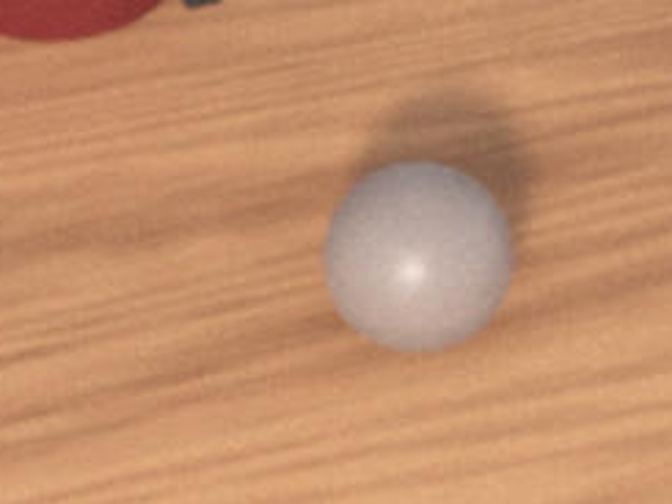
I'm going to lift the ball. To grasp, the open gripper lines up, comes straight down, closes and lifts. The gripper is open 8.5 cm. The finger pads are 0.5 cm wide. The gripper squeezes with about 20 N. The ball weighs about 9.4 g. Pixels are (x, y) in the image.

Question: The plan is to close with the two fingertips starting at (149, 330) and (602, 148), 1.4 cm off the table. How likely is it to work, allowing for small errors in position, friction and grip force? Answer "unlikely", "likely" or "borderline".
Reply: borderline
